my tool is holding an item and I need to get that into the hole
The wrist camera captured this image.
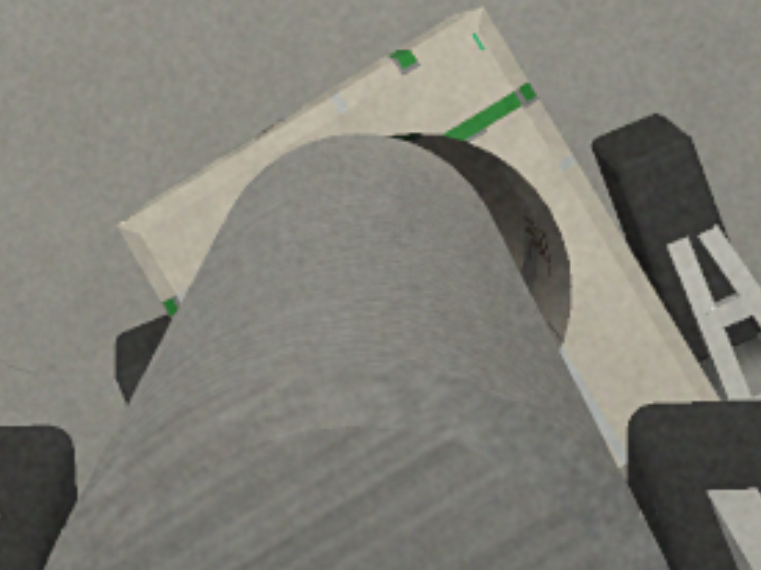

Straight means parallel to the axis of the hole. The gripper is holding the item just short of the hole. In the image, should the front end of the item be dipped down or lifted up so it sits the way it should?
down
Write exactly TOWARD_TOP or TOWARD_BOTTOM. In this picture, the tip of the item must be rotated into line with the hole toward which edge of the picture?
TOWARD_BOTTOM
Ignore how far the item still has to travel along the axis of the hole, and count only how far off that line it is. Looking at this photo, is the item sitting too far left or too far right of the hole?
It's sitting too far left.
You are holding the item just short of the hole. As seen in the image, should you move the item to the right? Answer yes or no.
Yes
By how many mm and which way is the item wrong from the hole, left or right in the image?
6 mm left
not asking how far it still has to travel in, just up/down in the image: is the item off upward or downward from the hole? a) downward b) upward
b
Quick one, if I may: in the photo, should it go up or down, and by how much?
Down, 2 mm
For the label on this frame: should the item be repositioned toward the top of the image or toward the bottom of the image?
Bottom
